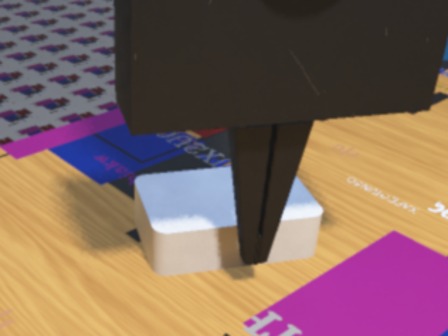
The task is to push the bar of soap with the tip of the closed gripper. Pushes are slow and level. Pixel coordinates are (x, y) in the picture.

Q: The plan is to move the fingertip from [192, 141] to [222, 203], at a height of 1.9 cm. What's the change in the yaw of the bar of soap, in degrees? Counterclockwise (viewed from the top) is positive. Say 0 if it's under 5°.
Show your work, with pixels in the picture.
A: In the picture, it goes mostly down.
The center of mass is at [224, 215]. Projected to the push's height, it's at [224, 206].
The push's line passes through the center of mass.
Pushing down, through the center of mass, slides it with almost no turn.
Answer: 0
